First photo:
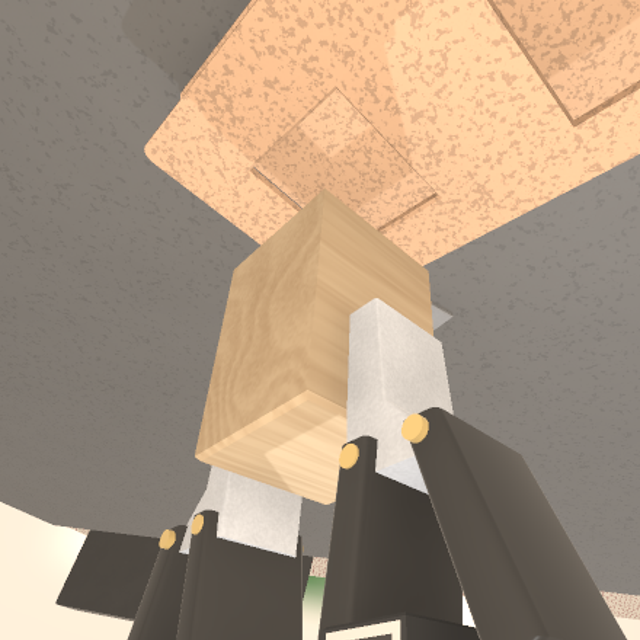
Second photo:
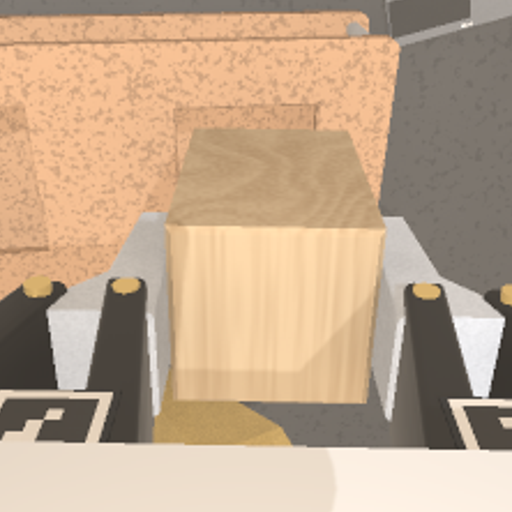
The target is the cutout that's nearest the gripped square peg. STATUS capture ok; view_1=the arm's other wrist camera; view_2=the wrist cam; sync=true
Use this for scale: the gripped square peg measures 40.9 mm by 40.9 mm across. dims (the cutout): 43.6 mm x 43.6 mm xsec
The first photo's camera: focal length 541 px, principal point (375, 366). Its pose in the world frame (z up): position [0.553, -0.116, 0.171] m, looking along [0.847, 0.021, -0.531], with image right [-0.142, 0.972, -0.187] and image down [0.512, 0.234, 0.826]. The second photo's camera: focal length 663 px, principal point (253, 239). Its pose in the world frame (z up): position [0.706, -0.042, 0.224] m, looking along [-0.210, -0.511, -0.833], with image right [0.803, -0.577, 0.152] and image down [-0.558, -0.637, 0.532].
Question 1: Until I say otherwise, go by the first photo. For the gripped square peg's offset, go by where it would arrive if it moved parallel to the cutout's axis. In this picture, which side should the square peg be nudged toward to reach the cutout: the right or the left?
It should be nudged toward the left.
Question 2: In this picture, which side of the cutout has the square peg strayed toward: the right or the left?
It has strayed toward the right.
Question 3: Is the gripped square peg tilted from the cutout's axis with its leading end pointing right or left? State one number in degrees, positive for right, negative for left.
-10
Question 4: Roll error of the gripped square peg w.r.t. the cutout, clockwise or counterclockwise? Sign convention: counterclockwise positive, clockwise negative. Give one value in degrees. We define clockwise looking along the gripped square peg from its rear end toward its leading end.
0
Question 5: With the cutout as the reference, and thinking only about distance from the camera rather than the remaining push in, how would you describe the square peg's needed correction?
Closer to the camera
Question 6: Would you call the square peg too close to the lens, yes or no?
No
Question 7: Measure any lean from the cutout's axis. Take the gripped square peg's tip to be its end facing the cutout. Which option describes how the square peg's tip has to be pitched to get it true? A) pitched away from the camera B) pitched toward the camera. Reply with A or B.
B
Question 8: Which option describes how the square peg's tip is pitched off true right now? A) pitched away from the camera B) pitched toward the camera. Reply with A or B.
A
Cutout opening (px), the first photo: (341, 184)
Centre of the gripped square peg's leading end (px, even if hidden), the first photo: (331, 267)
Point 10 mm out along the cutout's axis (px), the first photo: (334, 205)
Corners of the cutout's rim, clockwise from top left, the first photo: (248, 172), (335, 91), (437, 197), (345, 254)
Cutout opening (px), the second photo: (246, 172)
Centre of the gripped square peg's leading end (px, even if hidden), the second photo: (269, 198)
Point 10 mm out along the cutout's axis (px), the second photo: (251, 187)
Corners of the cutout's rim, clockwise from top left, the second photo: (176, 111), (317, 106), (308, 226), (181, 234)
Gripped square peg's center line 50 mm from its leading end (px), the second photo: (271, 289)
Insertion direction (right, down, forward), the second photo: [-0.15, -0.53, 0.83]
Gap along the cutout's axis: 29.7 mm
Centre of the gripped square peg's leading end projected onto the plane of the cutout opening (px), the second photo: (253, 153)
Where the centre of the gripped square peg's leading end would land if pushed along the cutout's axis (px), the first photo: (352, 201)
